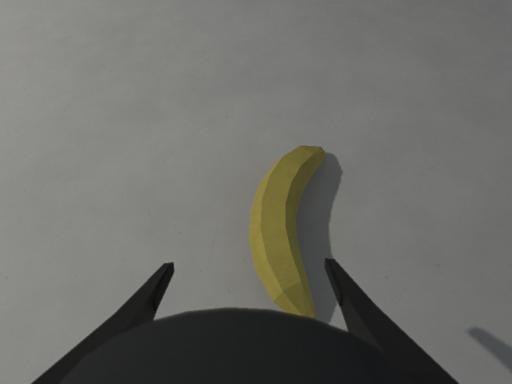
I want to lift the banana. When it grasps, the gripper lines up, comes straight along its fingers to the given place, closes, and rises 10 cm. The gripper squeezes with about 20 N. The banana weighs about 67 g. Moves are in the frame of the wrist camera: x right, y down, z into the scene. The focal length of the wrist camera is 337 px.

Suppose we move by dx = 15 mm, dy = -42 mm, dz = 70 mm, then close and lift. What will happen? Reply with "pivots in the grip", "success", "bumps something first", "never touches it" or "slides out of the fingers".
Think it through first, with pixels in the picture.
Open fingertips: (222, 179) and (325, 176)
Their height above the table: 38 mm
Way in: clear.
Between the pads: nothing. They close 12 mm to the side of it.
Answer: never touches it

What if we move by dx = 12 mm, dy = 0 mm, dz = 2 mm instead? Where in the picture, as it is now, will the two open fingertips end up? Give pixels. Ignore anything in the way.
(202, 265) and (350, 261)

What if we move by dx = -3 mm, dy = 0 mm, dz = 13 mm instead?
(173, 260) and (312, 257)
